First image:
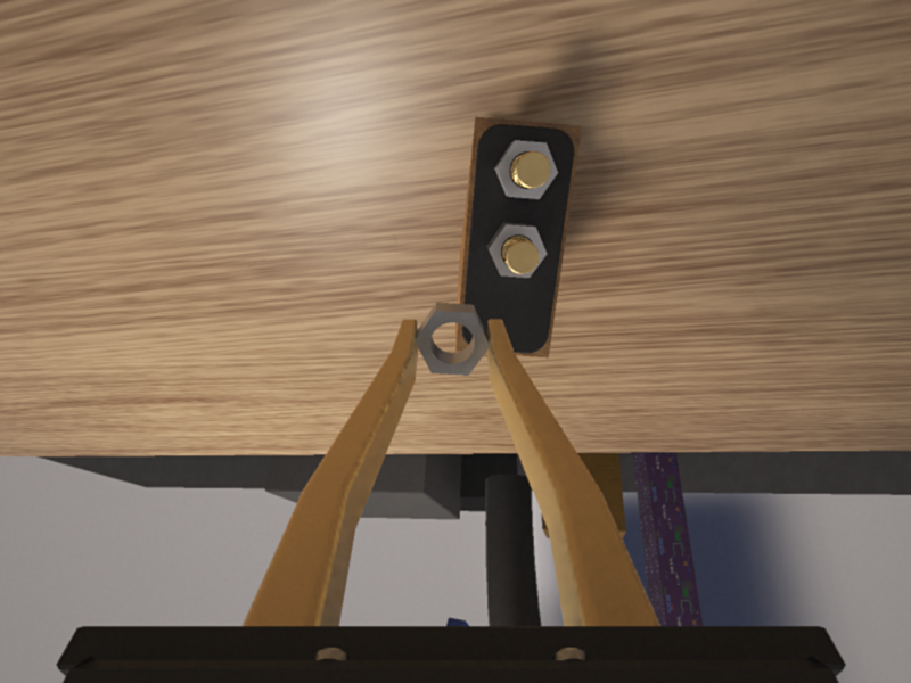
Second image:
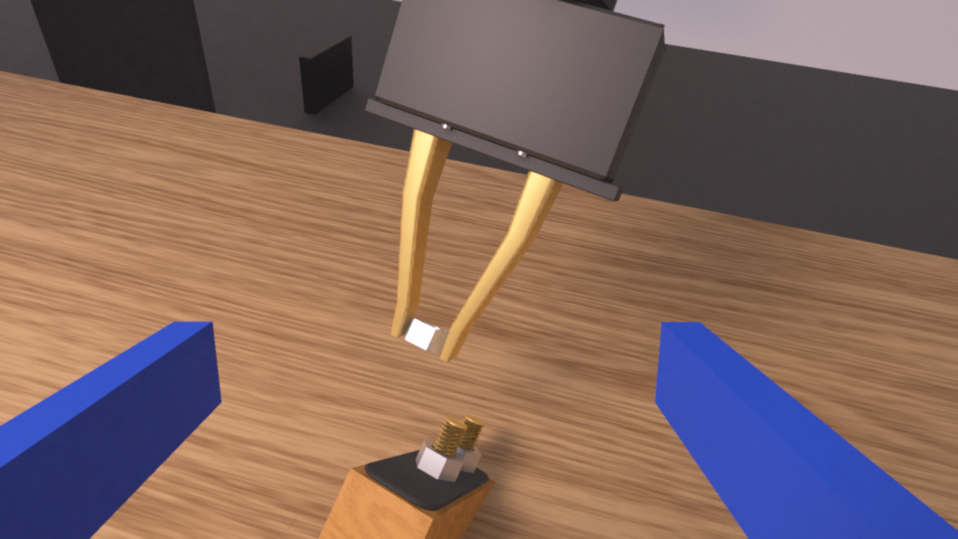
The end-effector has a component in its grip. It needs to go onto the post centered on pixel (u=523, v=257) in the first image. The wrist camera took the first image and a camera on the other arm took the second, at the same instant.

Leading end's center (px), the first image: (452, 333)
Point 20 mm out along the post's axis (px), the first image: (531, 267)
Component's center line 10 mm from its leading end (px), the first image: (452, 343)
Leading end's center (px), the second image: (423, 346)
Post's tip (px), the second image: (456, 422)
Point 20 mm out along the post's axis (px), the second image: (473, 383)
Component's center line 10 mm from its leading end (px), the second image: (432, 326)
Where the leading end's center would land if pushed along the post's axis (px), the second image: (398, 401)
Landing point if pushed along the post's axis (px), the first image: (452, 310)
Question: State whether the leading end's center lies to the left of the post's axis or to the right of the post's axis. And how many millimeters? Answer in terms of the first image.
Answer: Left, 24.6 mm
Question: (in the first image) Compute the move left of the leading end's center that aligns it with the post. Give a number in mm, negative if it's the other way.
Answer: -24.6
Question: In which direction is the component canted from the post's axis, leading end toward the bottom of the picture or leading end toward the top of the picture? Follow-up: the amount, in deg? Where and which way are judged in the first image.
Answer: 0°
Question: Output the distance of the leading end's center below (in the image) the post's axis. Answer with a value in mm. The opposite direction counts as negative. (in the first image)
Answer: +19.2
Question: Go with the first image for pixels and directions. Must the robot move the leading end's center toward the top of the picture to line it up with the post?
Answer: Yes
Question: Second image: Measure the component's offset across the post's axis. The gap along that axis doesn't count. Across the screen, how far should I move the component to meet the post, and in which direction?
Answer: 28.6 mm to the right
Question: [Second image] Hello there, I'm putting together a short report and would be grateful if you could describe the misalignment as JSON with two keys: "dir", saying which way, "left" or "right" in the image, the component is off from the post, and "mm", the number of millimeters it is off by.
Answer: {"dir": "left", "mm": 28.6}
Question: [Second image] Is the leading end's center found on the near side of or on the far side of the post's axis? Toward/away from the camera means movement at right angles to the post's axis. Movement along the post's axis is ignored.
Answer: Near side
